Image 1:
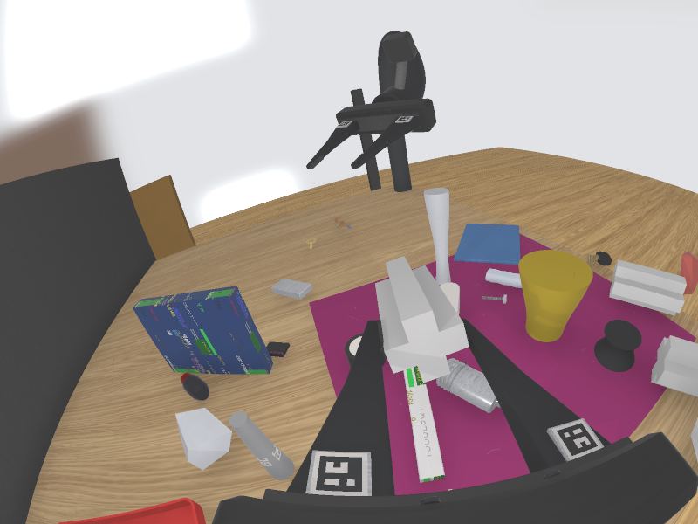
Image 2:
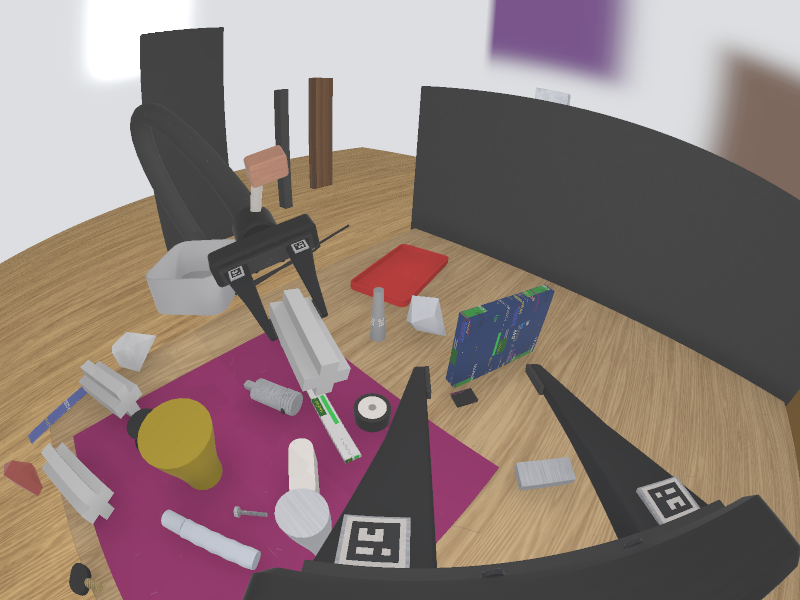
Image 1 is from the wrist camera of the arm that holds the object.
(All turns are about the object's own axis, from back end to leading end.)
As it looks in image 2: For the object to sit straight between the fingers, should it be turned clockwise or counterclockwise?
counterclockwise

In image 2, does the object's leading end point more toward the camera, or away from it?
toward
